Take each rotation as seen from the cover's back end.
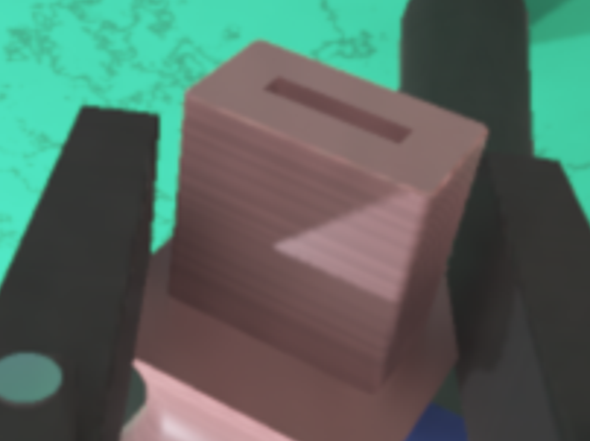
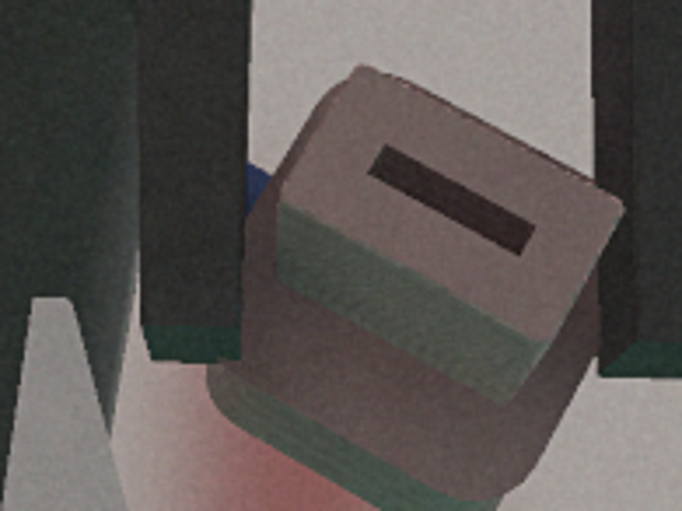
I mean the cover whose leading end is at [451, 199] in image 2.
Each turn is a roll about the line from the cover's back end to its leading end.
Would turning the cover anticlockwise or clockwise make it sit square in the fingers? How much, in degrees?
28 degrees clockwise
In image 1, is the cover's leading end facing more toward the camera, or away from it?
toward
